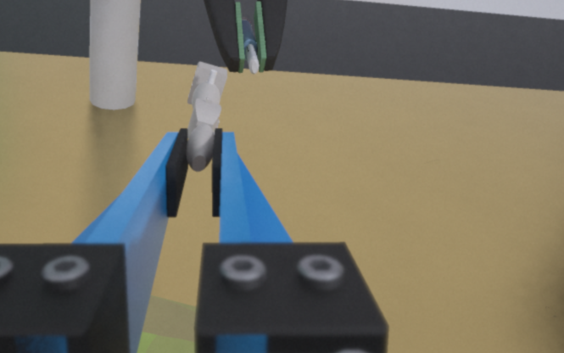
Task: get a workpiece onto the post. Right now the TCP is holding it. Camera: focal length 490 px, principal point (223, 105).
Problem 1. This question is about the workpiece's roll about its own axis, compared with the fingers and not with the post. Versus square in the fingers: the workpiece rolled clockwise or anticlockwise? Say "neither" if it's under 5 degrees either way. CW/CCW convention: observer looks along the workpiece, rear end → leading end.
Clockwise

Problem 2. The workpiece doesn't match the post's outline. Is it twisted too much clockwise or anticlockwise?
clockwise

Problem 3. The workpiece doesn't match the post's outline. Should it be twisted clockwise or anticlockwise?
anticlockwise

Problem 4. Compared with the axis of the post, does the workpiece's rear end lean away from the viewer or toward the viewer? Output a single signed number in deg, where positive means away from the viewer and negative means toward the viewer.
-9

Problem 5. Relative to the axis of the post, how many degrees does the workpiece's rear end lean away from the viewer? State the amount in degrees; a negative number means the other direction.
-9

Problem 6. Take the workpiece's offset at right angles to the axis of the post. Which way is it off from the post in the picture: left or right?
Left

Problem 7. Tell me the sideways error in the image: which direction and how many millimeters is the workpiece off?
Left, 20.9 mm
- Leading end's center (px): (207, 83)
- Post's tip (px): (254, 67)
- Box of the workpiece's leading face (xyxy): [188, 60, 227, 104]
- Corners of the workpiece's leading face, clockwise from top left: (198, 60), (227, 69), (216, 104), (188, 96)
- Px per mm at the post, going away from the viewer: 2.0
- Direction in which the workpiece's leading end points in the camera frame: [0.00, -0.34, 0.94]
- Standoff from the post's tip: 13.2 mm
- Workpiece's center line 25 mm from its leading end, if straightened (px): (209, 112)
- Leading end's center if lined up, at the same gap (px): (257, 80)
